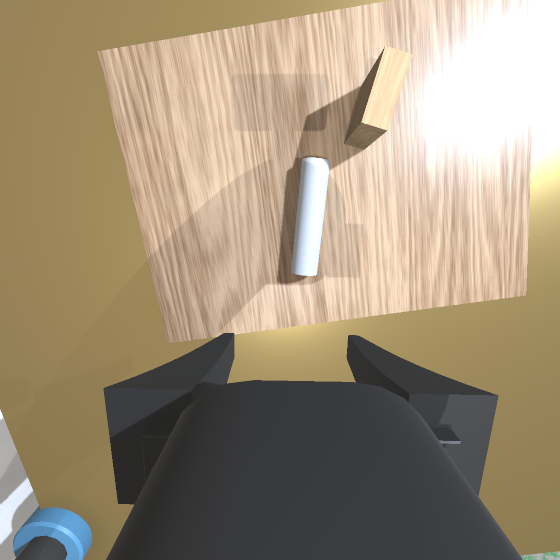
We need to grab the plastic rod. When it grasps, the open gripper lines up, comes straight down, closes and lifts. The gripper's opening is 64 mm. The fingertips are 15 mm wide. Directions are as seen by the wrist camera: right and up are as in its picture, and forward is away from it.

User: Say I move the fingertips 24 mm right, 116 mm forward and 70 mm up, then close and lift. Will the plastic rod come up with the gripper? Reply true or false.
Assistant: false
